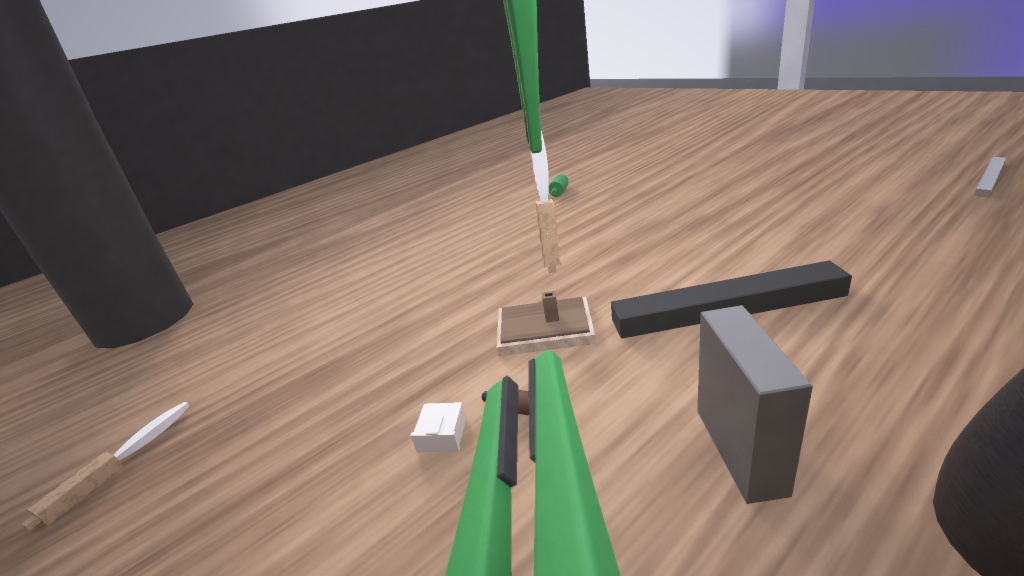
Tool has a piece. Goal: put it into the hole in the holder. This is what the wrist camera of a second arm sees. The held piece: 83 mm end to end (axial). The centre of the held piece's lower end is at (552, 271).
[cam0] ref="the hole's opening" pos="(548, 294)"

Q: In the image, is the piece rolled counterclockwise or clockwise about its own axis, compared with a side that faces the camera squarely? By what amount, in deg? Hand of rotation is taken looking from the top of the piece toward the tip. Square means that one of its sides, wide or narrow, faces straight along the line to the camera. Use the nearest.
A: Hard to tell from this view: probably between 13° clockwise and 50° counterclockwise. I'd look again from closer, or from another side.

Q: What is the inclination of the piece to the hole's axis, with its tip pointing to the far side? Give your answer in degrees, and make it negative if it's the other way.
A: -10

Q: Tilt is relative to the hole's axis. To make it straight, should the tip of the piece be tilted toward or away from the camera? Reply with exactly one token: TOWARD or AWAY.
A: AWAY

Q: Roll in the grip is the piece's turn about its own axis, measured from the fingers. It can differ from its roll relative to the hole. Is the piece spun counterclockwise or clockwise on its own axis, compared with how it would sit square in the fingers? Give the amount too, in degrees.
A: Can't tell exactly from this view: somewhere between 26° clockwise and 37° counterclockwise. I'd look again from closer, or from another side.

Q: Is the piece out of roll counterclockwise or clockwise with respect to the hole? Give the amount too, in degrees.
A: Hard to tell from this view: probably between 21° clockwise and 42° counterclockwise. I'd look again from closer, or from another side.
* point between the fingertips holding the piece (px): (534, 145)
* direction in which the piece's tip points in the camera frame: [0.14, 0.93, 0.35]

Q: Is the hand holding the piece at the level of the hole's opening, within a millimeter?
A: no
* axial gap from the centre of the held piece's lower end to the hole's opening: 14.9 mm
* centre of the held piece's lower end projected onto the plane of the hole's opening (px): (555, 293)
